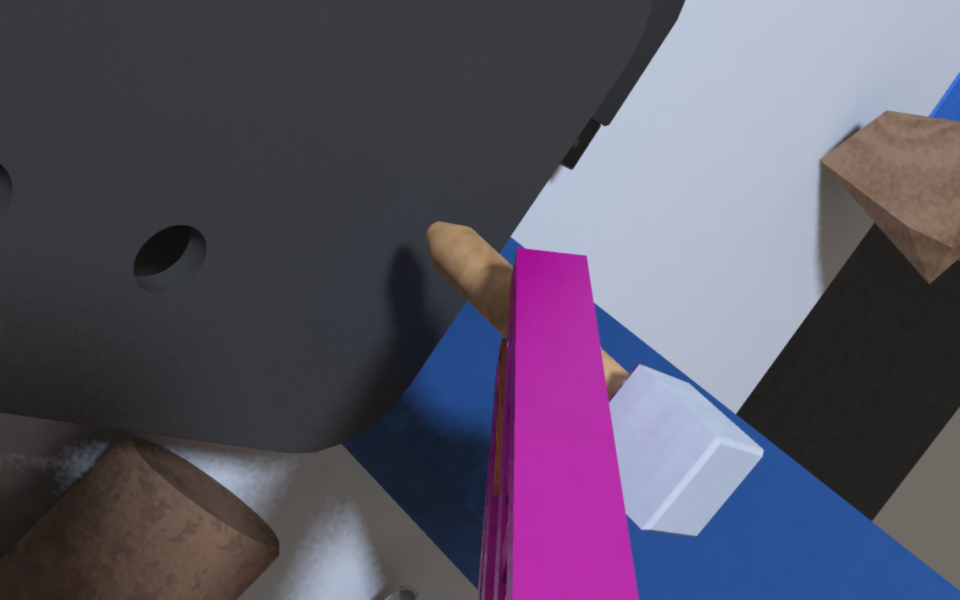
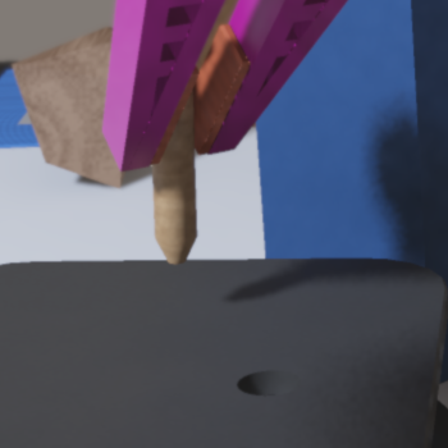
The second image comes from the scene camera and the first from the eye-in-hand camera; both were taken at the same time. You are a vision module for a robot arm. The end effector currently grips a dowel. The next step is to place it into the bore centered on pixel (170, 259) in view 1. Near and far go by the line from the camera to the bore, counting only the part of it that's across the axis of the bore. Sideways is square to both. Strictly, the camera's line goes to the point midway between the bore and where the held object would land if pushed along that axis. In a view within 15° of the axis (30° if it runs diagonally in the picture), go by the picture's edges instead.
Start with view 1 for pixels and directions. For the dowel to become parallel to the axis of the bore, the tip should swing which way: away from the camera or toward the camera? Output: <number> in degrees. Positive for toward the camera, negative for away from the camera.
1
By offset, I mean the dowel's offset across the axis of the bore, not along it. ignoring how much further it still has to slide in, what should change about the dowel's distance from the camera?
make it closer
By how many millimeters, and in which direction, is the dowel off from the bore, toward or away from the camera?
18.4 mm away from the camera
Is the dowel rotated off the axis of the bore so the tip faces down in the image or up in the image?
Up
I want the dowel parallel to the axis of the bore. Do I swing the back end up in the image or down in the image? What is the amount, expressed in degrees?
Up, 3 degrees
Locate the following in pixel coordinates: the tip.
(435, 231)
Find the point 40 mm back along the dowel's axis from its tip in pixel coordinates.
(673, 458)
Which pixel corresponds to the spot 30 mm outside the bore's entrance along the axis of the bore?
(332, 432)
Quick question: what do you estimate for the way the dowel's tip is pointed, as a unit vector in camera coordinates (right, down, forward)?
[-0.59, -0.57, 0.57]
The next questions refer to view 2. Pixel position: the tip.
(176, 260)
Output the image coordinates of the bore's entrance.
(269, 383)
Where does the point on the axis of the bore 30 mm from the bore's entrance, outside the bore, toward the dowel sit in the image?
(253, 162)
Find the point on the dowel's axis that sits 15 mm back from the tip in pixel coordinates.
(173, 161)
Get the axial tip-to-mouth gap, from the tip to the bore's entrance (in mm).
8.7 mm
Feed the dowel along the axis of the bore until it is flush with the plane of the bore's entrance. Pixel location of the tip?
(181, 318)
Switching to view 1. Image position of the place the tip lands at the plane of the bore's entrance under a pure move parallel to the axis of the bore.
(390, 193)
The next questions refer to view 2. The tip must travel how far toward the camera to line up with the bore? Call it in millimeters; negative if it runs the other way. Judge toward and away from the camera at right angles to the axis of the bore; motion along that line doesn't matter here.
26.3
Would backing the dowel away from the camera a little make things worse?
Yes
